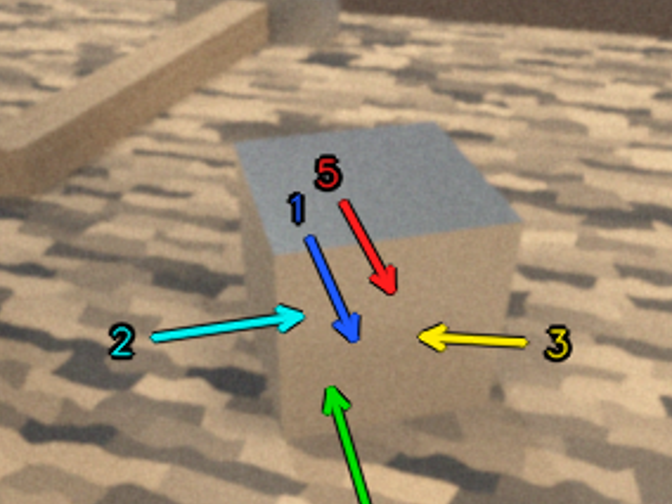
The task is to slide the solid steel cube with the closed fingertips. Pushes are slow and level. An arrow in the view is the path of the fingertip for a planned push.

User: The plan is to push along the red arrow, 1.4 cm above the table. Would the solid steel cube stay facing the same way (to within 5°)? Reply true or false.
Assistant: false

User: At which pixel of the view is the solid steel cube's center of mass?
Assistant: [361, 274]

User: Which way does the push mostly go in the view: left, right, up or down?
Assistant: down

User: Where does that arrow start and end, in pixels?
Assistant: From [343, 203] to [391, 289]
